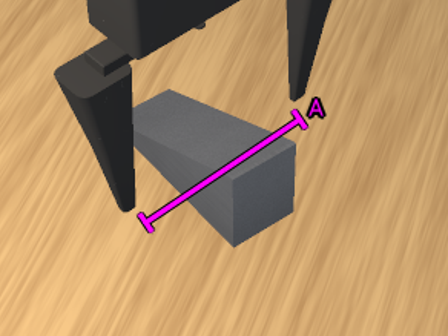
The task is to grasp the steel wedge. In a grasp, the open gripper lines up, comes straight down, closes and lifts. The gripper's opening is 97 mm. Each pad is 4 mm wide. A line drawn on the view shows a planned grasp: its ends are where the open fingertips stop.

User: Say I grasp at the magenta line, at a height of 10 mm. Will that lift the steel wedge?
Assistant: Yes.
